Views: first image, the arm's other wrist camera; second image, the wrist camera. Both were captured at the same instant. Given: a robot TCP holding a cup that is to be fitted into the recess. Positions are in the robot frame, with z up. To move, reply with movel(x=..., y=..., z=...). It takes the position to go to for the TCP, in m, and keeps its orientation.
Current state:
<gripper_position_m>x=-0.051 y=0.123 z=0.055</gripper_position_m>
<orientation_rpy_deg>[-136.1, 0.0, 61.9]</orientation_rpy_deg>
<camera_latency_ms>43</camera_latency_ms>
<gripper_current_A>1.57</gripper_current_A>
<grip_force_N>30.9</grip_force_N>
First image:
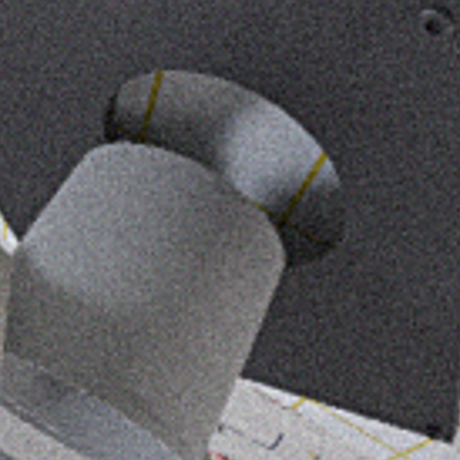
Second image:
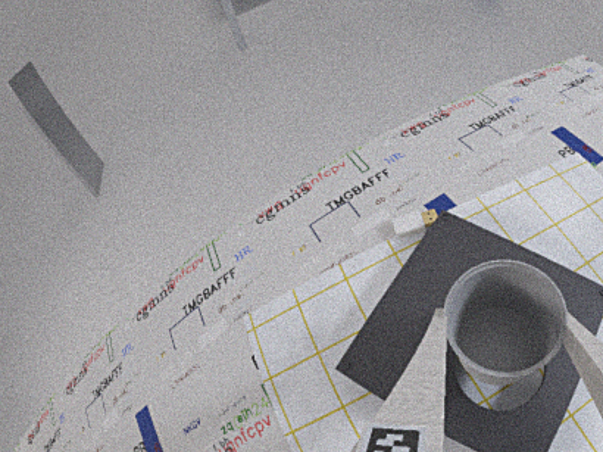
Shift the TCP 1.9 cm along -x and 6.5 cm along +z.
movel(x=-0.070, y=0.123, z=0.120)
